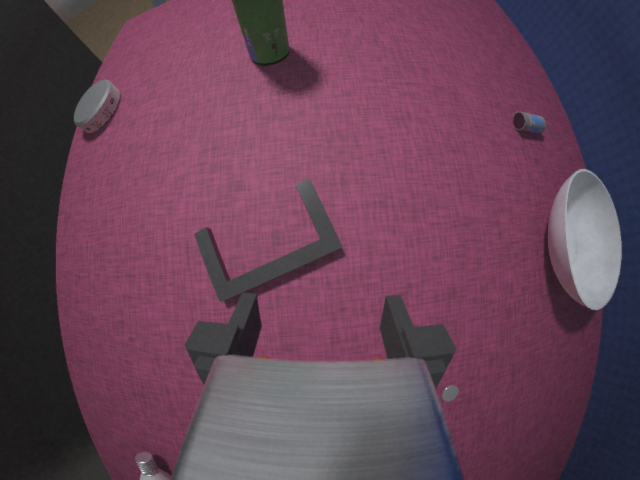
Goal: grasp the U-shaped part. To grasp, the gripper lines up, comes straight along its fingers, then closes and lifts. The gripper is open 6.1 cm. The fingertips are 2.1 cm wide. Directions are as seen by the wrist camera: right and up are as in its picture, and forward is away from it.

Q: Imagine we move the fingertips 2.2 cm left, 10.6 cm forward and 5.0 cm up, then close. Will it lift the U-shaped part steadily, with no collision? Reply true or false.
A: false

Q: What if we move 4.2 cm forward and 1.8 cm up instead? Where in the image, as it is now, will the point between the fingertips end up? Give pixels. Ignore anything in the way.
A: (320, 266)

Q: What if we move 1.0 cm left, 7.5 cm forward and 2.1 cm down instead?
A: (307, 311)
